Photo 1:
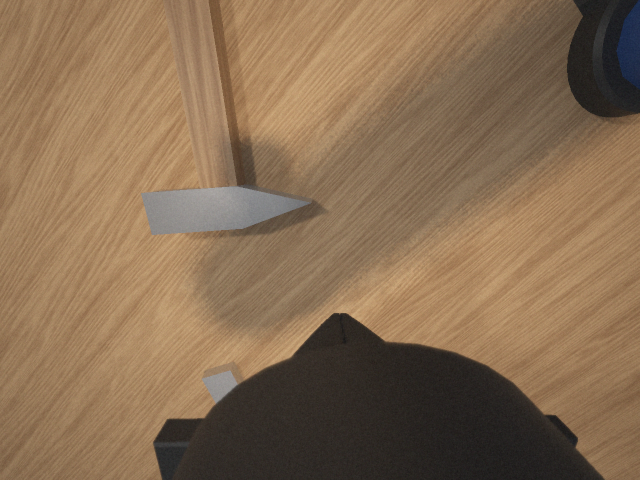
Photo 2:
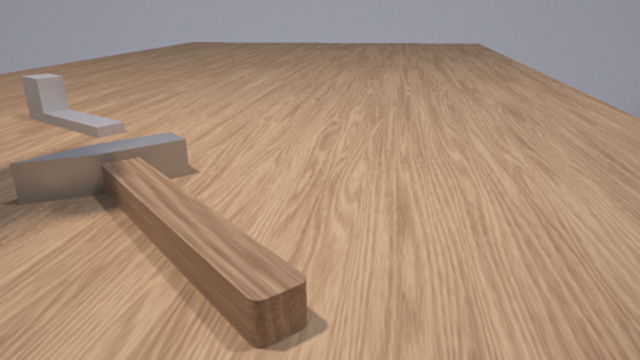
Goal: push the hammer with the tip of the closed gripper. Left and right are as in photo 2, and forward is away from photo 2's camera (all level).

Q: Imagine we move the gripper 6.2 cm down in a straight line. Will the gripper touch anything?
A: No.
